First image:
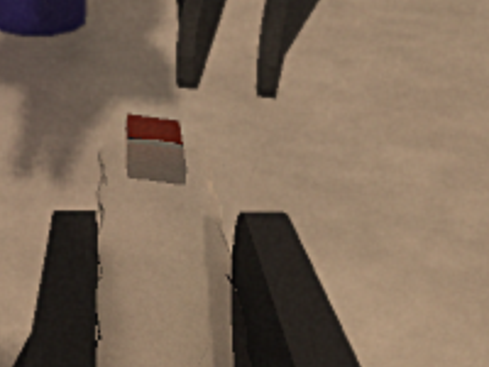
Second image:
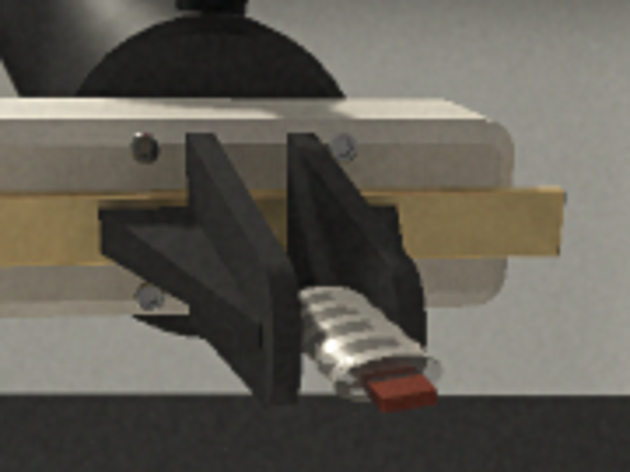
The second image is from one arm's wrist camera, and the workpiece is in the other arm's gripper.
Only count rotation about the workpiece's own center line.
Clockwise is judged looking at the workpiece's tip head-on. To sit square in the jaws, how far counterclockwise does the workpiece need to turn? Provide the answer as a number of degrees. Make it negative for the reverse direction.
-7.8
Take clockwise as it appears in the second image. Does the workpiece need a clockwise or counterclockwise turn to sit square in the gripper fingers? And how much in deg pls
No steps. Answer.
clockwise, 7.8°
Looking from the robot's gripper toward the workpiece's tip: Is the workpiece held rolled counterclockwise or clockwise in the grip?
clockwise
